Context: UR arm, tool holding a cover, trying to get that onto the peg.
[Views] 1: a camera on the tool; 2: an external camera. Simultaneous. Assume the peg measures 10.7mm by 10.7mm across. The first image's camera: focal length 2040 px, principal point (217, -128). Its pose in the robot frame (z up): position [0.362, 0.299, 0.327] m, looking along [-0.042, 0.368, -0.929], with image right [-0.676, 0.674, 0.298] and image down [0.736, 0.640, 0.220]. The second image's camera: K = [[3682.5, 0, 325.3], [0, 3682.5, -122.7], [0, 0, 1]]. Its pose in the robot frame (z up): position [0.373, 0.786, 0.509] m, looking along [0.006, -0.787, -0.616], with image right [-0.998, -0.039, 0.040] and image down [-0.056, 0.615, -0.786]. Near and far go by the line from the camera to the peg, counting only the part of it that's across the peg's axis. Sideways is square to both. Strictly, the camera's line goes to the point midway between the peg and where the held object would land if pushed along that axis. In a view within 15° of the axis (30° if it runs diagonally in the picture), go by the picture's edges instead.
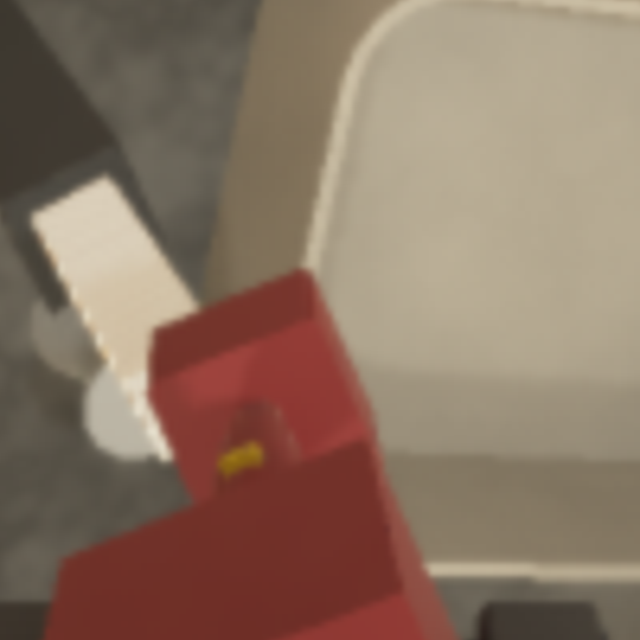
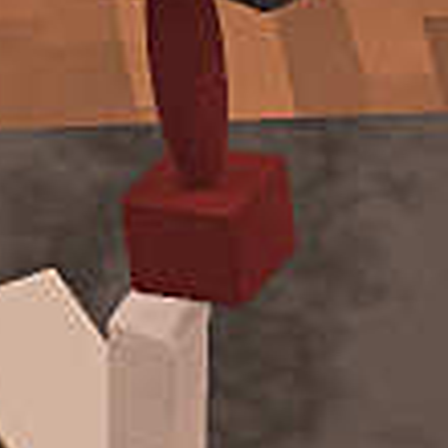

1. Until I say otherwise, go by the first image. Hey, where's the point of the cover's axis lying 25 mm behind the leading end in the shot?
(268, 485)

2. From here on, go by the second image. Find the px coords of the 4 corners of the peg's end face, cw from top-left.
(142, 274), (209, 298), (176, 346), (108, 321)

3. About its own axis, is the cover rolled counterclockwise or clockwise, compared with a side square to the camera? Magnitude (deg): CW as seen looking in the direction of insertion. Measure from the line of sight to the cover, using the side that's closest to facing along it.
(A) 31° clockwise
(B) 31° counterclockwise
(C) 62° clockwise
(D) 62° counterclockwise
A

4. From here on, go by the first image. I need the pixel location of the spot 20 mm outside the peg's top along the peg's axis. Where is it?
(247, 490)

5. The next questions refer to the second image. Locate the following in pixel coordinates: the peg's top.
(159, 309)

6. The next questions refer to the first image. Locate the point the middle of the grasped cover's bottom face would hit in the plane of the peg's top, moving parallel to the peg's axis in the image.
(237, 339)

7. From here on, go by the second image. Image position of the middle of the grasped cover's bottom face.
(215, 269)

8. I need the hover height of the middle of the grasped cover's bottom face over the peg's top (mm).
8.2

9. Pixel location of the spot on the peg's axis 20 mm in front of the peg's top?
(160, 207)

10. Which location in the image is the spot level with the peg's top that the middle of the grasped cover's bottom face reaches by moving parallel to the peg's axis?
(214, 311)

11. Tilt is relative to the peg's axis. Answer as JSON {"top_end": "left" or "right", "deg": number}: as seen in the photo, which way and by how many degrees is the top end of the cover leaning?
{"top_end": "left", "deg": 8}

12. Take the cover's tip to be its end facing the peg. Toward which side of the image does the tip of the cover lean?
Right

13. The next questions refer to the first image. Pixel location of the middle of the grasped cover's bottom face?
(261, 374)

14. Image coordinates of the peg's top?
(189, 396)

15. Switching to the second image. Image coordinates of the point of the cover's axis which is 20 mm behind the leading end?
(198, 143)

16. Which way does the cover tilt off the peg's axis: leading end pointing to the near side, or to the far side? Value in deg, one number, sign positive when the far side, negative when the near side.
-16

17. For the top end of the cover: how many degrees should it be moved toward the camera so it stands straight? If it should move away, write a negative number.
+16°
